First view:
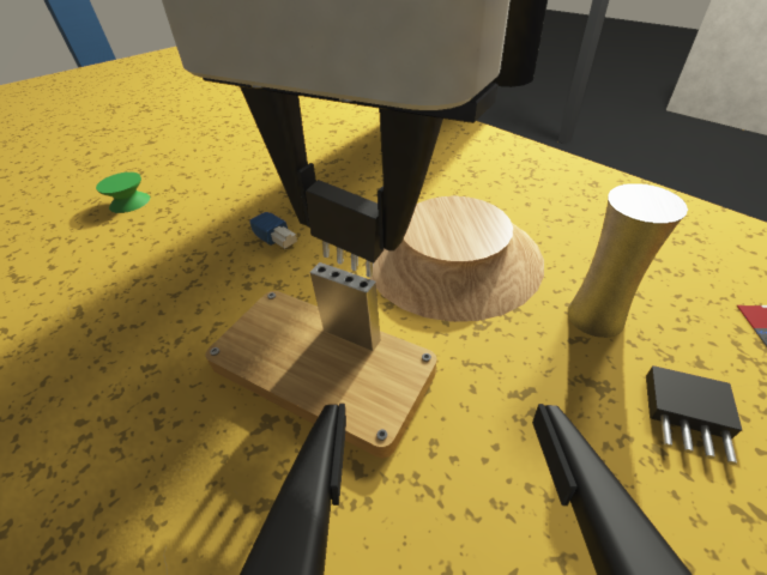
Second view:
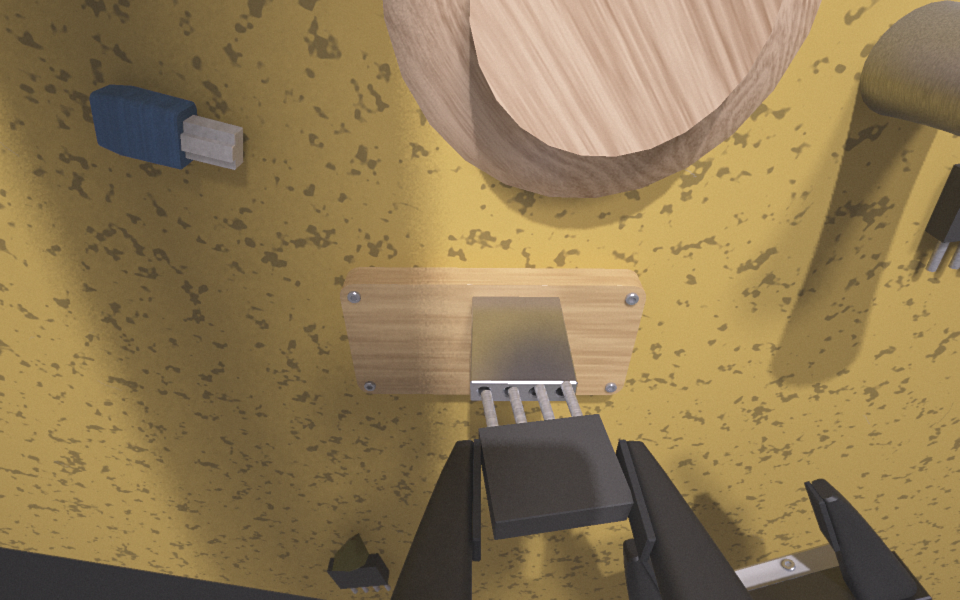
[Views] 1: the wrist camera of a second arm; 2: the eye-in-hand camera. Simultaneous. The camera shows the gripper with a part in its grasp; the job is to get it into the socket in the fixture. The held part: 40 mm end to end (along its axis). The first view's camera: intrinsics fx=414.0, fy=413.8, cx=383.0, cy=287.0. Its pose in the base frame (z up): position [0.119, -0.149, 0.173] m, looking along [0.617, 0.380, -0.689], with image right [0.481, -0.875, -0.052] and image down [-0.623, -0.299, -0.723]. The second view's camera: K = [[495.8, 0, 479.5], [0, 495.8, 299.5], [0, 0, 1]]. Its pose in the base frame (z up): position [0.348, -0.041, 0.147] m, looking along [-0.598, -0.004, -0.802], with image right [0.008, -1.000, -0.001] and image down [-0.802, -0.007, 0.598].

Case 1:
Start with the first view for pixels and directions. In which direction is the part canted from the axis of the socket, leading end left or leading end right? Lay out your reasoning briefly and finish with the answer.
Leading end at [347, 264]
30 mm back along its center line: [346, 217]
If it were straight, that would be at [339, 211]
The difference has a component of 5.6 px right
At about 2.36 px/mm, that's 5.6 / 2.36 = 2.4 mm
Its tail end leans asin(2.4 / 30) = 5° that way, so its leading end points left
Final answer: left

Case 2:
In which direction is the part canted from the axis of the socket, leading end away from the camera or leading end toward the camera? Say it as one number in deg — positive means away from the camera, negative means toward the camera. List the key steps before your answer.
If it were straight, the part would be seen about 50° from end-on
It's seen about 42° from end-on
Its tail end leans 50 - 42 = 8° toward the camera, so its leading end points away from the camera
Final answer: 8

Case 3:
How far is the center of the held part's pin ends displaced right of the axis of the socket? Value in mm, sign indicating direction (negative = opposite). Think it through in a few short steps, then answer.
Leading end at [347, 264], socket at [342, 276]
Gap along the axis ≈ 3.3 mm
Pushed straight in, it lands at [348, 270]
Its miss has a component of 7.1 px right
Scale that way ≈ 2.09 px/mm
Offset = 7.1 / 2.09 = 3.4 mm
Final answer: 3.4

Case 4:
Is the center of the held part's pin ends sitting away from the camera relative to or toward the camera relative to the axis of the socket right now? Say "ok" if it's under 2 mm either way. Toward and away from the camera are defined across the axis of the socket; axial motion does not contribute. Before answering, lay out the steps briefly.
The first view: leading end at [347, 264], socket at [342, 276]
The second view: leading end at [526, 388], socket at [523, 392]
Let g be the gap along the axis, d the offset away from the first view's camera, and s the offset to the right in the first view
s ≈ 3.4 mm
In the first view it looks 4.9 mm out along the axis: 0.75 g + 0.66 d - 0.01 s = 4.9
In the second view it looks -0.9 mm out along the axis: 0.74 g - 0.58 d - 0.35 s = -0.9
Solving: g = 3.3 mm, d = 3.7 mm
Final answer: away
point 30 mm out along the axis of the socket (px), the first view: [333, 224]
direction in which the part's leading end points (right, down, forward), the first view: [-0.05, 0.63, 0.78]
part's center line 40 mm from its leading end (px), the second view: [564, 521]
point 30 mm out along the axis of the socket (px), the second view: [531, 479]
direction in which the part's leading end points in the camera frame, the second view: [-0.15, -0.64, 0.75]
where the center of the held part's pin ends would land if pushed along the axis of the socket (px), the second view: [525, 380]

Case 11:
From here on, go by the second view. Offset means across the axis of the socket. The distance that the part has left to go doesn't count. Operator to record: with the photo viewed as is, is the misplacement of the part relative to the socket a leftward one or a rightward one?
Rightward

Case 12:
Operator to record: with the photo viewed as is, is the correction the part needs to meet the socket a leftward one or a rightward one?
Leftward
